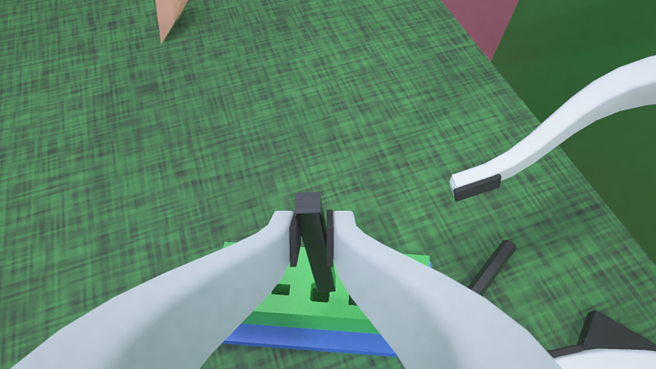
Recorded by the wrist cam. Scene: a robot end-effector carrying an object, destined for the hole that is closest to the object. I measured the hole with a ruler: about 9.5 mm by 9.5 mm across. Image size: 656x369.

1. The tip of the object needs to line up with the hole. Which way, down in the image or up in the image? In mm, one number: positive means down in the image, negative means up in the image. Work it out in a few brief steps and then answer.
Tip at (326, 283), hole at (320, 292)
Gap along the axis ≈ 21.6 mm
Pushed straight in, it lands at (326, 295)
Its miss has a component of 3.5 px down in the image
Scale that way ≈ 1.98 px/mm
Offset = 3.5 / 1.98 = 1.8 mm
=> -1.8

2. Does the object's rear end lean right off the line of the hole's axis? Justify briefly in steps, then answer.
Tip at (326, 283)
50 mm back along its center line: (313, 226)
If it were straight, that would be at (326, 242)
The difference has a component of 13.0 px left
At about 2.82 px/mm, that's 13.0 / 2.82 = 4.6 mm
Its rear end leans asin(4.6 / 50) = 5° that way, so its tip points right
=> No

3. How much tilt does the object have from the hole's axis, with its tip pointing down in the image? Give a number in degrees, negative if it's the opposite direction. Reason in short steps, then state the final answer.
Tip at (326, 283)
50 mm back along its center line: (313, 226)
If it were straight, that would be at (326, 242)
The difference has a component of 16.3 px up in the image
At about 2.62 px/mm, that's 16.3 / 2.62 = 6.2 mm
Its rear end leans asin(6.2 / 50) = 7° that way, so its tip points down in the image
=> 7

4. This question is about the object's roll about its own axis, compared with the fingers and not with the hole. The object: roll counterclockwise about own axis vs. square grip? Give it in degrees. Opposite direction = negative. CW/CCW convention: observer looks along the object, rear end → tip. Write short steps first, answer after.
Across its tip, its midline runs from (317, 283) to (335, 283)
Square in the fingers, that would run from (317, 283) to (335, 283)
So it's rolled about 0°
=> 0

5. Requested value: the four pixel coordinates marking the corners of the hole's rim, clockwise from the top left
(311, 282), (330, 283), (328, 302), (309, 300)

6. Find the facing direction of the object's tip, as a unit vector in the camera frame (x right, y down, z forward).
[0.09, 0.61, 0.79]

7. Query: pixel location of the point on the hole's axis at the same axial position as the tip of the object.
(319, 279)

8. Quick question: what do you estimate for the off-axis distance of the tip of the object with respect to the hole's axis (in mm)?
3.8 mm
